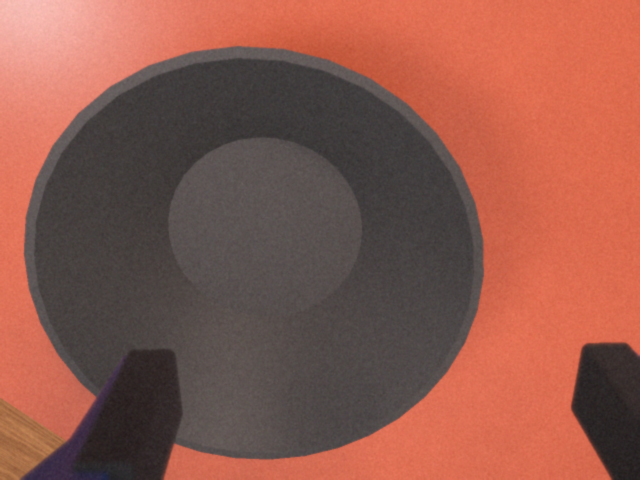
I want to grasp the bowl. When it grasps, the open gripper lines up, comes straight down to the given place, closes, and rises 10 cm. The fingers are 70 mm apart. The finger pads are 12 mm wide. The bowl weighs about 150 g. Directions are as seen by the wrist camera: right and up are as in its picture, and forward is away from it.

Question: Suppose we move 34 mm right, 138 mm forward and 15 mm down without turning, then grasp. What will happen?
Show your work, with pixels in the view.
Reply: Open fingertips: (342, 340) and (517, 337)
Their height above the table: 33 mm
Way in: clear.
The fingers overlap it by 17 mm from their tips.
Width at the pads: 24 mm
Once gripped, the pads press on it about 25° from head-on.
Weight: about 150 g
Center of mass: (262, 249), 73 mm horizontally from the middle of where it's gripped
That's more twist than the pads can resist.
Answer: It swings in the fingers, since they grip too far from its center of mass.
